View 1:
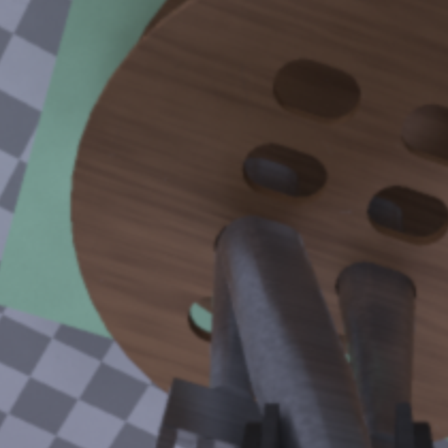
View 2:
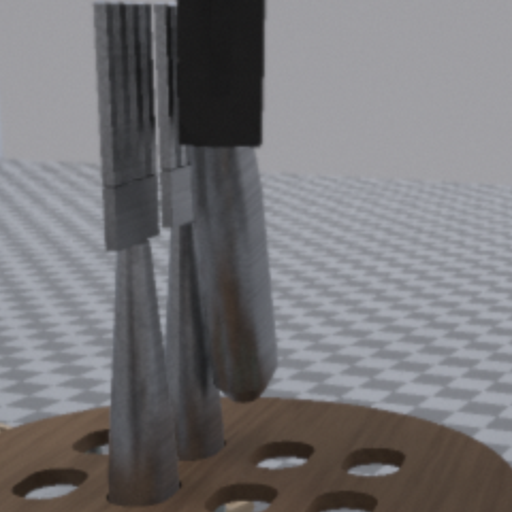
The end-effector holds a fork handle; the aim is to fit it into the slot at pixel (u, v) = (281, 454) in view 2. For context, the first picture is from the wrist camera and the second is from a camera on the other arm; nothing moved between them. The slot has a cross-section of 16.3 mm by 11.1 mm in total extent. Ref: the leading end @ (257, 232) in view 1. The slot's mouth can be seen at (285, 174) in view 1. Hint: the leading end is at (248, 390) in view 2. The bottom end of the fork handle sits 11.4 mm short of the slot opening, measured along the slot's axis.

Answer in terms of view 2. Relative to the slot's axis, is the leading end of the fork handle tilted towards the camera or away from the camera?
Away
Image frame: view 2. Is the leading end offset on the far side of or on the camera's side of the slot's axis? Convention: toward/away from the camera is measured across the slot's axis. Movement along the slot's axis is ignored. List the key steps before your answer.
View 2: leading end at (248, 390), slot at (281, 454)
View 1: leading end at (257, 232), slot at (285, 174)
Let g be the gap along the axis, d the offset away from view 2's camera, and s the offset to the right in view 2
s ≈ -6.1 mm
In view 2 it looks 12.0 mm out along the axis: 0.95 g + 0.31 d = 12.0
In view 1 it looks -3.6 mm across the axis (right is positive): -1.0 d - 0.07 s = -3.6
Solving: g = 11.3 mm, d = 4.0 mm
Final answer: Far side
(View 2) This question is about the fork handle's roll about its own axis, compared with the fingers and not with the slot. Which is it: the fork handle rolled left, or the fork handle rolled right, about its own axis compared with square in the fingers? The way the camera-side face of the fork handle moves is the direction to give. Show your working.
Across its leading end, its midline runs from (233, 388) to (262, 392)
Square in the fingers, that would run from (232, 392) to (264, 388)
So it's rolled about 28° left
Final answer: Left
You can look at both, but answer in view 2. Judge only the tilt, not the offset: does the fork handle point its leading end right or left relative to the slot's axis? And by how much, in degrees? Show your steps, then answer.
Leading end at (248, 390)
30 mm back along its center line: (232, 244)
If it were straight, that would be at (245, 231)
The difference has a component of 12.0 px left
At about 5.62 px/mm, that's 12.0 / 5.62 = 2.1 mm
Its tail end leans asin(2.1 / 30) = 4° that way, so its leading end points right
Final answer: 4 degrees right
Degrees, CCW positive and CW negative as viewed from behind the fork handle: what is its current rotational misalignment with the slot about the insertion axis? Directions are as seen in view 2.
-7°
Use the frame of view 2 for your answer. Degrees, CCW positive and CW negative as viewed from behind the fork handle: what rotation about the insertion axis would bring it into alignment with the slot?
7°
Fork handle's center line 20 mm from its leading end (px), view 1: (279, 301)
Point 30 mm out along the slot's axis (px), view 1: (275, 257)
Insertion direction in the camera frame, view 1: [0.00, -0.35, 0.94]
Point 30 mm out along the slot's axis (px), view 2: (279, 297)
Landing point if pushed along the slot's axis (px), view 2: (249, 448)
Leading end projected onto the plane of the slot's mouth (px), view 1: (262, 202)
